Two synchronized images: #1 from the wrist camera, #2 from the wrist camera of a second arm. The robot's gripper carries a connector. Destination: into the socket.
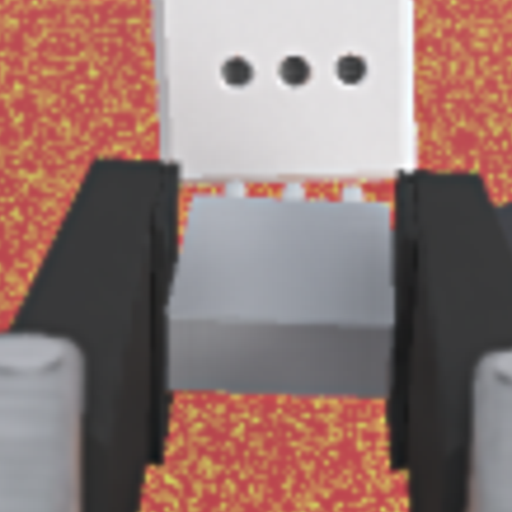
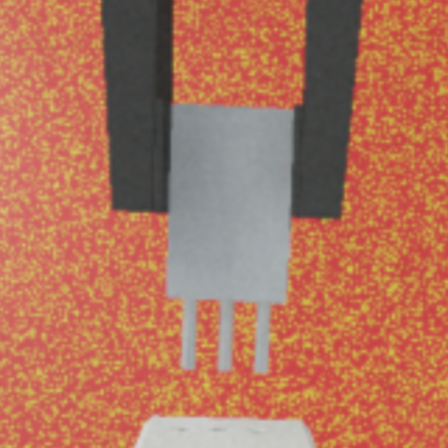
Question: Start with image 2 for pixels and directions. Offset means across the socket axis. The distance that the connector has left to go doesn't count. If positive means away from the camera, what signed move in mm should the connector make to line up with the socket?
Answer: -9.0 mm
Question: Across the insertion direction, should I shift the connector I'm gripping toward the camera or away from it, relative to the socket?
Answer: I should shift it toward the camera.
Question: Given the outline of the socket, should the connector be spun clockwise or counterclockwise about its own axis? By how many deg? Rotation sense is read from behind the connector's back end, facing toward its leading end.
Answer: counterclockwise, 4.2°
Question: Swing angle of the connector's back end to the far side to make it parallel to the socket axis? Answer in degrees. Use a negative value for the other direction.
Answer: 0.1
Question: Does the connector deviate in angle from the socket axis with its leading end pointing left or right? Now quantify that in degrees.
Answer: left, 0.8°
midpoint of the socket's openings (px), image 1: [293, 72]
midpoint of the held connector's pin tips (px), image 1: [294, 192]
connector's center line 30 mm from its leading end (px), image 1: [281, 328]
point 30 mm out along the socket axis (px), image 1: [287, 182]
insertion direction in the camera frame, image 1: [-0.07, -0.32, 0.95]
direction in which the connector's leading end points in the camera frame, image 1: [-0.05, -0.32, 0.95]
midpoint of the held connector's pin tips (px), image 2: [224, 370]
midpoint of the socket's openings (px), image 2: [221, 429]
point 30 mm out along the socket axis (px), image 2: [227, 200]
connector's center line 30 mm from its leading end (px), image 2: [233, 149]
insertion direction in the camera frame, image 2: [-0.04, 0.98, 0.18]
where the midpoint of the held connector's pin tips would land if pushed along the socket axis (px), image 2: [223, 419]
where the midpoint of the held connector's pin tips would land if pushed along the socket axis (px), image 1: [295, 167]
